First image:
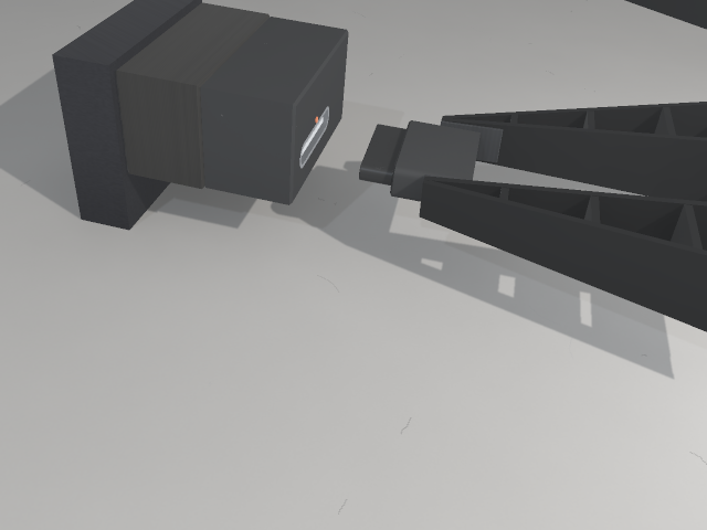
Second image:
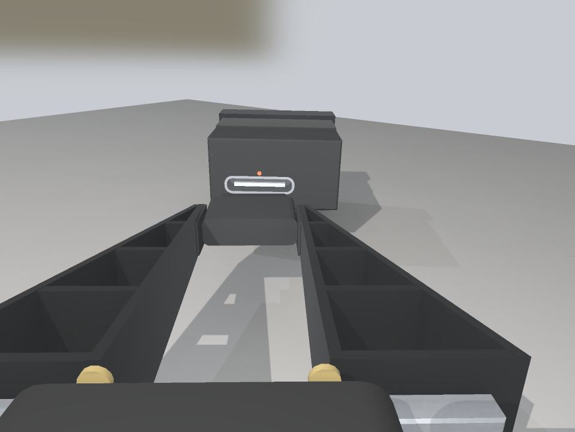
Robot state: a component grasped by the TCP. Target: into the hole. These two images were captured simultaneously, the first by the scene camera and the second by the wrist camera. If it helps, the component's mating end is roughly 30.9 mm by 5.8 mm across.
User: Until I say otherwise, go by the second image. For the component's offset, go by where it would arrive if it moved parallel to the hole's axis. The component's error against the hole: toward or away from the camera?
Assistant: Away
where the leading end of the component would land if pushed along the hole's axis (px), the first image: (313, 139)
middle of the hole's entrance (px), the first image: (315, 136)
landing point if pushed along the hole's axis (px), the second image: (256, 186)

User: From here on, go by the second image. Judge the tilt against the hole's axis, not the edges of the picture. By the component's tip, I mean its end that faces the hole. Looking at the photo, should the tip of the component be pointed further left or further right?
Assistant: It should be pointed further right.

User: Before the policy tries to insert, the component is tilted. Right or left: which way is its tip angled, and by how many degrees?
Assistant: Left, 2 degrees

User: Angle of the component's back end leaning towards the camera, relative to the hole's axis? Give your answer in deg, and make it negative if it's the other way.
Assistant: 0
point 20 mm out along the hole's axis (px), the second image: (256, 199)
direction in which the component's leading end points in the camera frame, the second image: [-0.04, -0.39, 0.92]
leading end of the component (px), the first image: (368, 150)
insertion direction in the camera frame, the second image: [0.00, -0.38, 0.93]
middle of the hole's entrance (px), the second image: (259, 185)
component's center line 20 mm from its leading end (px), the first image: (428, 161)
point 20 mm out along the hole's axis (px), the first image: (373, 147)
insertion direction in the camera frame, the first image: [-0.97, -0.21, 0.14]
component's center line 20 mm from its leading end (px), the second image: (251, 216)
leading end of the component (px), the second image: (253, 199)
